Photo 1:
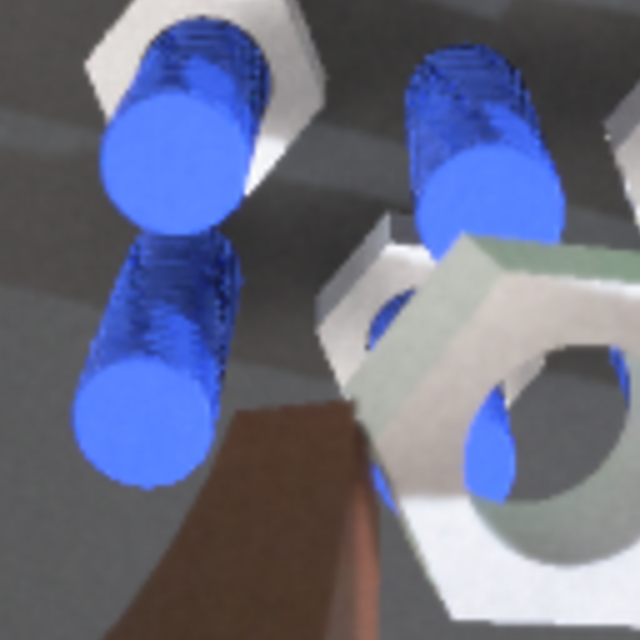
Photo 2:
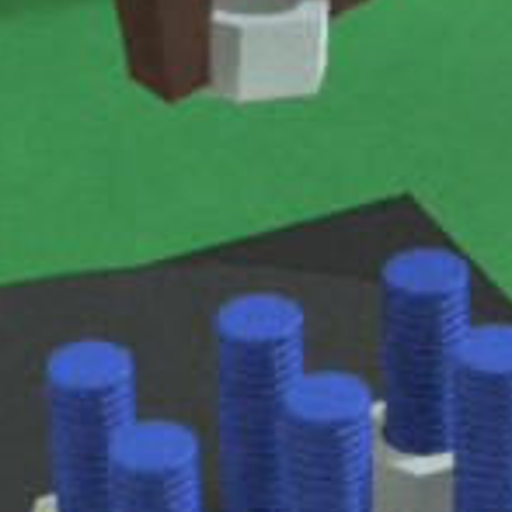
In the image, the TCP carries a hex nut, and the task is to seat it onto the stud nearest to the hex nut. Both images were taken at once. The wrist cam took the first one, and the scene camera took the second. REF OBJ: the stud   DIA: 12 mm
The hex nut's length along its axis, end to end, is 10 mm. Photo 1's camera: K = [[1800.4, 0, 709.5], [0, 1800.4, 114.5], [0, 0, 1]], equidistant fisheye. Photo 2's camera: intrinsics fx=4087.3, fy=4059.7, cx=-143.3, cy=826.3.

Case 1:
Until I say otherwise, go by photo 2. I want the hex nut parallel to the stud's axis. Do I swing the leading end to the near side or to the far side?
Far side
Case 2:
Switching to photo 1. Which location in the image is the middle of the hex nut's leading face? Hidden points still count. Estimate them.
(528, 402)
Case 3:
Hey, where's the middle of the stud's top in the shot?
(490, 214)
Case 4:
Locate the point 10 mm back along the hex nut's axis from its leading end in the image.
(577, 456)
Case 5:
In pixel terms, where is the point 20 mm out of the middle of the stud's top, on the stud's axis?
(509, 303)
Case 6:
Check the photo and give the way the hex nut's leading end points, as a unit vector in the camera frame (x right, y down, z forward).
[-0.35, -0.14, 0.92]
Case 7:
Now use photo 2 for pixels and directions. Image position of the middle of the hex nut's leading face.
(246, 76)
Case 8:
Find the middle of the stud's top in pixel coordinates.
(258, 315)
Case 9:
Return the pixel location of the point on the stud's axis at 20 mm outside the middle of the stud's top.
(253, 188)
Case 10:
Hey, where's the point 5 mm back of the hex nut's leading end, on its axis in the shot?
(248, 39)
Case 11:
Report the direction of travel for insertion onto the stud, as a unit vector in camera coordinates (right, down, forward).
[0.10, 0.77, 0.63]
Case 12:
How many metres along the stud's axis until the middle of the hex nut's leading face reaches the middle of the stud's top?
0.0369 m
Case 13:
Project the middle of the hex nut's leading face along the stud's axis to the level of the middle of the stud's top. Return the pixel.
(256, 315)
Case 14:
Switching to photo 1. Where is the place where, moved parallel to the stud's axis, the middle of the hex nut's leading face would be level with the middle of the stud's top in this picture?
(487, 213)
